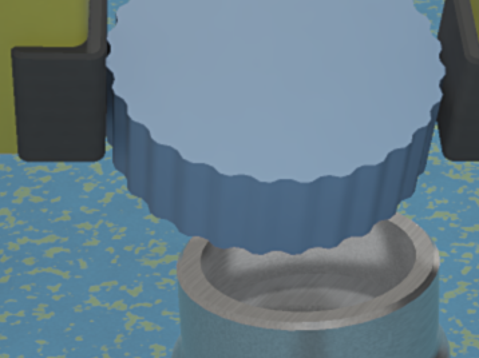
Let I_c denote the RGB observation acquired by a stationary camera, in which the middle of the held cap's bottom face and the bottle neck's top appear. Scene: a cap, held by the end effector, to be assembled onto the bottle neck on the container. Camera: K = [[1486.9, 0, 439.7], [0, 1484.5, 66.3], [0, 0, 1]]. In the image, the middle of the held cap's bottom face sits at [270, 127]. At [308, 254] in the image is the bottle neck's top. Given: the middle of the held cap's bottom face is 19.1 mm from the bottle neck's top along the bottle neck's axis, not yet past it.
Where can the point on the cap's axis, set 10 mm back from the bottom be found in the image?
[276, 73]
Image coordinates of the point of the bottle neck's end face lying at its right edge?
[433, 249]
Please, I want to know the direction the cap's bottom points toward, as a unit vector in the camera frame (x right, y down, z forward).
[-0.15, 0.70, 0.70]
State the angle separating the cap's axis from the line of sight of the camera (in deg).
42
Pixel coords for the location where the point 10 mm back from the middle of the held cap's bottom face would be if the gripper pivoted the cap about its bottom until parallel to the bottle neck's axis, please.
[267, 55]
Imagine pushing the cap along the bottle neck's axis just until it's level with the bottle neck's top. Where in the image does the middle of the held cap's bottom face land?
[275, 256]
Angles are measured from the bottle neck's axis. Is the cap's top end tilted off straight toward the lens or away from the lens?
Toward the lens, 23 degrees.
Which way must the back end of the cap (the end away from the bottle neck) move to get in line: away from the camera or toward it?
Away from the camera
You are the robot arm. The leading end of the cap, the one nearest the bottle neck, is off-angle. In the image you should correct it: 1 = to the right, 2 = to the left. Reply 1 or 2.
1
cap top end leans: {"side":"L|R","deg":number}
{"side":"R","deg":6}
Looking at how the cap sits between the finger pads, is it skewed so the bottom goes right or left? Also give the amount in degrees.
0 degrees
